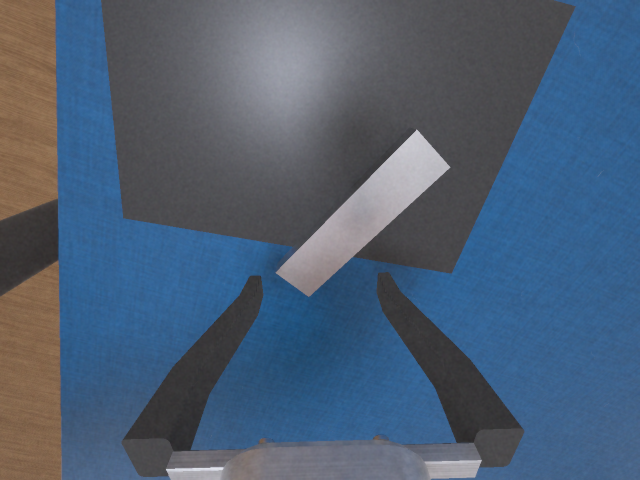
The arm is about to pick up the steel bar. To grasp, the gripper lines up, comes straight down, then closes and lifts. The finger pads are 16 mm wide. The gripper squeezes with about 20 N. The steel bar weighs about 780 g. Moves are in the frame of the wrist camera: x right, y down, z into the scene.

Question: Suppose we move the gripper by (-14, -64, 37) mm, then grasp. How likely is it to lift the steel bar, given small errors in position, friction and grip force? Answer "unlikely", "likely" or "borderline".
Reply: unlikely
